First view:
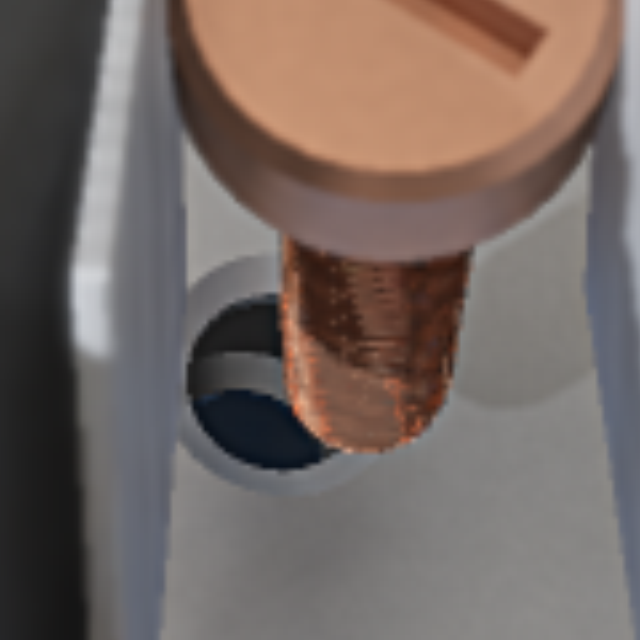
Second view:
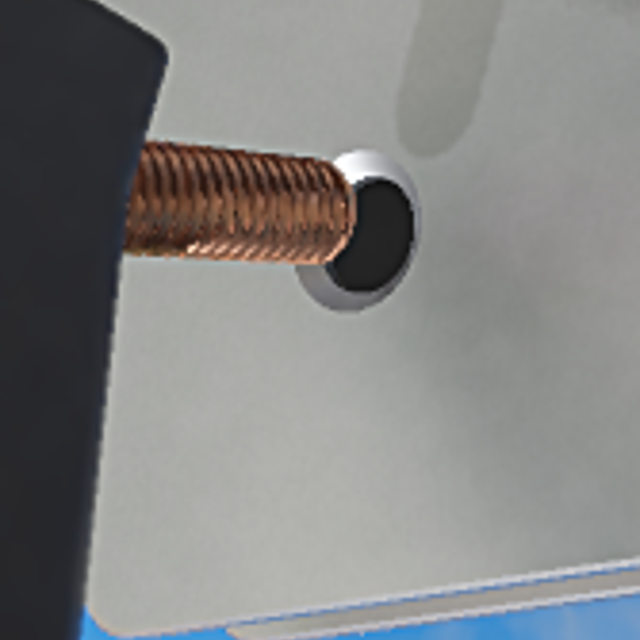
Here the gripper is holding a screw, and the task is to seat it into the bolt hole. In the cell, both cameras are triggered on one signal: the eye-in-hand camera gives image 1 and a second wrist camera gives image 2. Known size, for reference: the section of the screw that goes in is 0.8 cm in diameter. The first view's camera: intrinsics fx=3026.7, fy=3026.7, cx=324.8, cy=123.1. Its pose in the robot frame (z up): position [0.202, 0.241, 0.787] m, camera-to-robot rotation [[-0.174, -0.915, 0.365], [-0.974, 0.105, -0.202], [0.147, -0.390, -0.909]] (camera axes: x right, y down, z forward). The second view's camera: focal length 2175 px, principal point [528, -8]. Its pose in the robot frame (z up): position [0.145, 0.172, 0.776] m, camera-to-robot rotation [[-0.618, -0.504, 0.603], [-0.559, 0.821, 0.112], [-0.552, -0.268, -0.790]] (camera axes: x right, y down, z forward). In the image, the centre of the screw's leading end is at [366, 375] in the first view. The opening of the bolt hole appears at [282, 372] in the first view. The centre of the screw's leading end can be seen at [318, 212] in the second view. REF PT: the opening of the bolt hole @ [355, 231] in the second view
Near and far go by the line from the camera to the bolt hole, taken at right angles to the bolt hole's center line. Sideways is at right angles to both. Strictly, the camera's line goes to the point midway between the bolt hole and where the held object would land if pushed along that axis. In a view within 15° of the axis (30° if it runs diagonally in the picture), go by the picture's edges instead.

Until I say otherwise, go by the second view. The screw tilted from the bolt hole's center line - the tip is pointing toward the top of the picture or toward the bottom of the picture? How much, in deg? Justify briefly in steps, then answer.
Tip at [318, 212]
10 mm back along its center line: [219, 203]
If it were straight, that would be at [228, 184]
The difference has a component of 20.6 px toward the bottom of the picture
At about 14.5 px/mm, that's 20.6 / 14.5 = 1.4 mm
Its tail end leans asin(1.4 / 10) = 8° that way, so its tip points toward the top of the picture
Answer: up, 8 deg
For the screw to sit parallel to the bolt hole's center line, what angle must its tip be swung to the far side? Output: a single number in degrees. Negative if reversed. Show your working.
If it were straight, the screw would be seen about 41° from end-on
It's seen about 44° from end-on
Its tail end leans 44 - 41 = 3° to the far side, so its tip points to the near side
Answer: 3
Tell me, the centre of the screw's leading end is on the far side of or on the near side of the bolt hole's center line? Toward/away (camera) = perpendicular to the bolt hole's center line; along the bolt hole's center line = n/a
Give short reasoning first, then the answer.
The second view: tip at [318, 212], bolt hole at [355, 231]
The first view: tip at [366, 375], bolt hole at [282, 372]
Let g be the gap along the axis, d the offset away from the second view's camera, and s the offset downward in the second view
s ≈ -0.6 mm
In the second view it looks 3.0 mm out along the axis: 0.64 g + 0.77 d = 3.0
In the first view it looks 3.7 mm across the axis (right is positive): -0.81 d - 0.59 s = 3.7
Solving: g = 9.7 mm, d = -4.1 mm
Answer: near side
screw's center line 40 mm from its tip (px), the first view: [390, 56]
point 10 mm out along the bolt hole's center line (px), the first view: [310, 305]
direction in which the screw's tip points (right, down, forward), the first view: [-0.01, 0.35, 0.94]
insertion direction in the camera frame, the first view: [-0.15, 0.39, 0.91]
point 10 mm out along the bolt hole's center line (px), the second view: [272, 206]
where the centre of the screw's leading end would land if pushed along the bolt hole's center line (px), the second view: [397, 235]
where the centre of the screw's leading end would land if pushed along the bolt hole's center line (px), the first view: [335, 436]
